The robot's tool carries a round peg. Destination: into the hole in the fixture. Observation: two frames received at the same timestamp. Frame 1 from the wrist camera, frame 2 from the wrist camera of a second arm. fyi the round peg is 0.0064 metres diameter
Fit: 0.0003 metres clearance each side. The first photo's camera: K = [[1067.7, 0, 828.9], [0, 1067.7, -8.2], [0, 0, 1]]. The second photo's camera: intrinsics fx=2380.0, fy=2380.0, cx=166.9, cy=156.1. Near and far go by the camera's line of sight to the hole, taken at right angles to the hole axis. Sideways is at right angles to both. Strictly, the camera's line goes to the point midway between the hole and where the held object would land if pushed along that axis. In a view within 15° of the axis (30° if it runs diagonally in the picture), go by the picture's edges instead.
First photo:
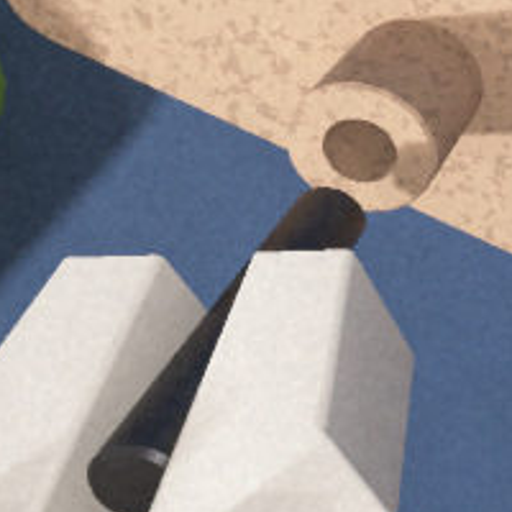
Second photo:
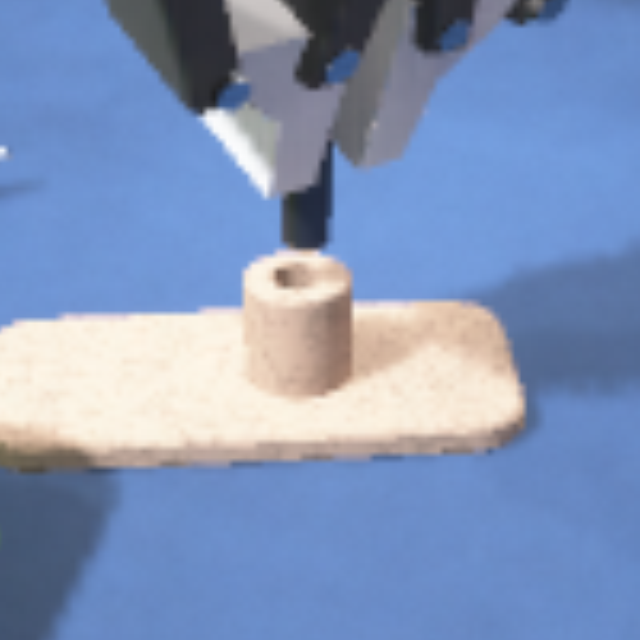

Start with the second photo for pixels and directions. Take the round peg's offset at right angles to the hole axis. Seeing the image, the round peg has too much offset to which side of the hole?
The right

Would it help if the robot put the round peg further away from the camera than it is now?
Yes
